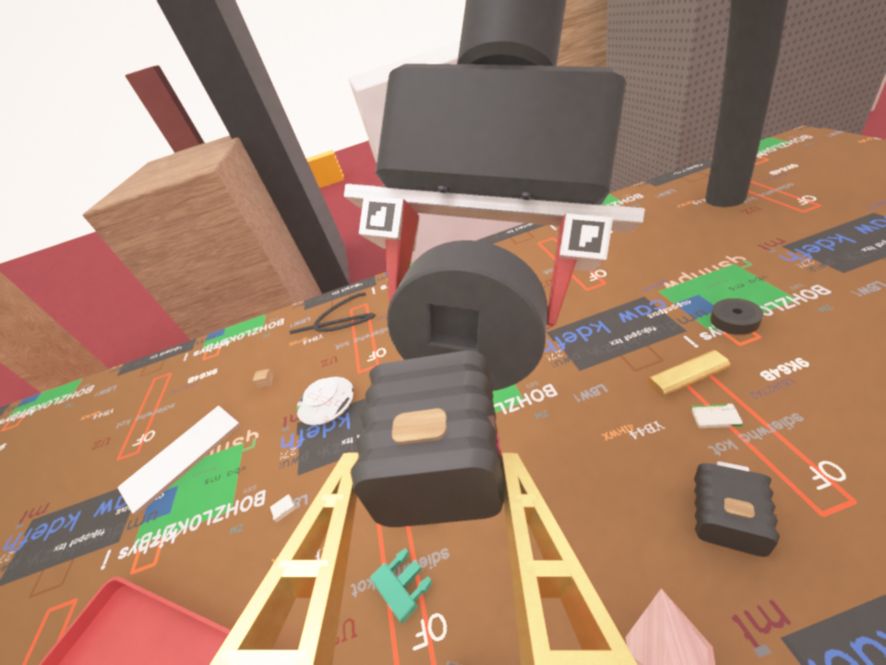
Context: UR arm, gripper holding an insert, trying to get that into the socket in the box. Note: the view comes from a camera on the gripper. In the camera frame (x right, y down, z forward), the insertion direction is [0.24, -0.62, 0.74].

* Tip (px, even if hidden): (433, 373)
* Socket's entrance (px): (453, 328)
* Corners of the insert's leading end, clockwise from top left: (405, 360), (451, 353), (459, 385), (416, 391)
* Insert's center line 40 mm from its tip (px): (430, 469)
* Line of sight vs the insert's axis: 45°
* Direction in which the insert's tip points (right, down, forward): [0.00, -0.64, 0.77]
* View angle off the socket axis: 41°
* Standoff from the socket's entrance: 20.0 mm
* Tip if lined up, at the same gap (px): (441, 362)
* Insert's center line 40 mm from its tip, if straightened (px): (399, 466)
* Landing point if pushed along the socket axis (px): (445, 339)

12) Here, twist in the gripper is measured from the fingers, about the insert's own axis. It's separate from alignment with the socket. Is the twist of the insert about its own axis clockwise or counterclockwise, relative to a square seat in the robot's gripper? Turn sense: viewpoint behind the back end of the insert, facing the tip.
Counterclockwise

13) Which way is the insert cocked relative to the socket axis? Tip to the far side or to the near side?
Far side

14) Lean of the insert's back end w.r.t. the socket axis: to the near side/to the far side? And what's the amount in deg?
Near side, 4°

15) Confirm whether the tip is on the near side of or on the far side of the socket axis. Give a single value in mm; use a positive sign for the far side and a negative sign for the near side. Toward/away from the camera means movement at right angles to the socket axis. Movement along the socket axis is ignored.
6.6

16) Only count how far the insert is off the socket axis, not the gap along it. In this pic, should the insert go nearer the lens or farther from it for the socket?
Nearer

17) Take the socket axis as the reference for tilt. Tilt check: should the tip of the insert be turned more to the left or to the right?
right

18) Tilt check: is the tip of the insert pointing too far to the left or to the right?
left

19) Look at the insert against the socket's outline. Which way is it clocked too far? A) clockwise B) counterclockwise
B

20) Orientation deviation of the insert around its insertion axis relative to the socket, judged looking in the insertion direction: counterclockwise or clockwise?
counterclockwise
